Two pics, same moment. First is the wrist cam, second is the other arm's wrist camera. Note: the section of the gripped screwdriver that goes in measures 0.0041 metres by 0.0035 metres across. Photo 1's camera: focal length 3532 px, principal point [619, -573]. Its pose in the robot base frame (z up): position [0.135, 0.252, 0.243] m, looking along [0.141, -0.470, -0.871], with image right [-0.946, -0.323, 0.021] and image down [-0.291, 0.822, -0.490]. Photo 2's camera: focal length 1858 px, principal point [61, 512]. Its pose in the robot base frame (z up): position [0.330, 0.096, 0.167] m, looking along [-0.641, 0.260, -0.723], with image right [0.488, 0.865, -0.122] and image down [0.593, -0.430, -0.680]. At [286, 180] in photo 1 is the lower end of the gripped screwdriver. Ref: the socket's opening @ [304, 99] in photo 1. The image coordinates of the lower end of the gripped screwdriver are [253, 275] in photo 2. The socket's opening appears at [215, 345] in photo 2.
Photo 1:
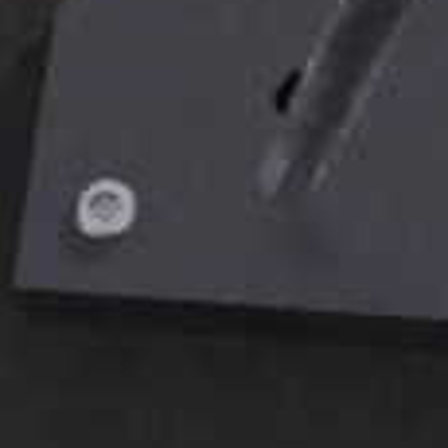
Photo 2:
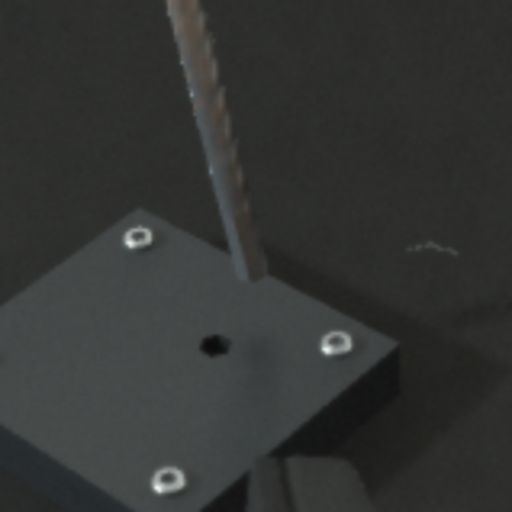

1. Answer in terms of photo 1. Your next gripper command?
Swing the gripped screwdriver's top 12 degrees to the left and 3 degrees further from the camera, pivoting on its lower end. Move the gripped screwdriver 2.2 mm to the right and 7.4 mm further from the camera. Then guide it straight in.

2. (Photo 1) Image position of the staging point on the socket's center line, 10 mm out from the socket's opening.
[295, 49]

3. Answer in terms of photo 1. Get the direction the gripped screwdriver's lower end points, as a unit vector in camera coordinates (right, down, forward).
[-0.23, 0.47, 0.85]

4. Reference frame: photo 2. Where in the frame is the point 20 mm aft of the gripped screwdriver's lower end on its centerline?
[218, 136]

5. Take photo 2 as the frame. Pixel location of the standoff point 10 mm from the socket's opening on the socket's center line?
[210, 284]

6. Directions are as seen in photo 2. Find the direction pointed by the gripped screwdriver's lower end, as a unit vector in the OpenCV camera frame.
[0.27, 0.76, 0.60]

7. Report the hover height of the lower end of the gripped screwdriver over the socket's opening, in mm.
6.3

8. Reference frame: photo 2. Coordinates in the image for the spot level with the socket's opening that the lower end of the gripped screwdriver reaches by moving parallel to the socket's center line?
[255, 313]

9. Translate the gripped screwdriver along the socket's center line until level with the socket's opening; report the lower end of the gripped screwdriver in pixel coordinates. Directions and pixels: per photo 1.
[292, 209]

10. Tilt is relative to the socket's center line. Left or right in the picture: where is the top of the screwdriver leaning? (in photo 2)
Left

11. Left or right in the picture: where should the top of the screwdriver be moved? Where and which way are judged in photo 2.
Right

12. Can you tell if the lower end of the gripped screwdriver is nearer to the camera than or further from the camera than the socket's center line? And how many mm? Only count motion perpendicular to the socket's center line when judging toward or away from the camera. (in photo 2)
5.5 mm further
